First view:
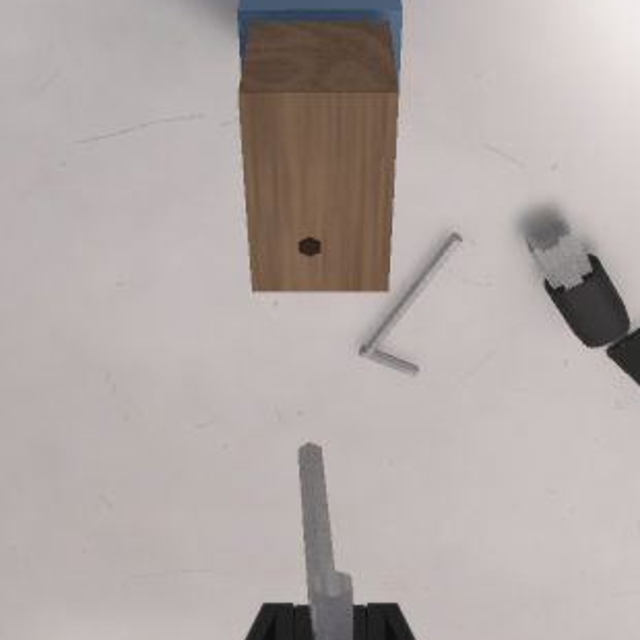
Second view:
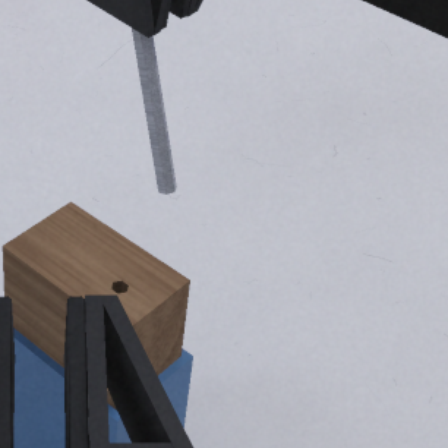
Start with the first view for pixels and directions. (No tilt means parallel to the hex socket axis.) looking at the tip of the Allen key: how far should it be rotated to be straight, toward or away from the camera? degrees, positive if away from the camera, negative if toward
-19.4°
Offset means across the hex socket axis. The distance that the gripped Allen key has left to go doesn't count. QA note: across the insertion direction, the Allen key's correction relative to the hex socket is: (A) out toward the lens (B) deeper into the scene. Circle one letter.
A
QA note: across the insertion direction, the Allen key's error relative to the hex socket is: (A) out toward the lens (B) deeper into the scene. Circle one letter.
B
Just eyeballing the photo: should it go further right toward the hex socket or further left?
It should go further left.
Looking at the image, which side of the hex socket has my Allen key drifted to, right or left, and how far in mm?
Right, 0.6 mm
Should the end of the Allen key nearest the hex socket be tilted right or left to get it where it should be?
right
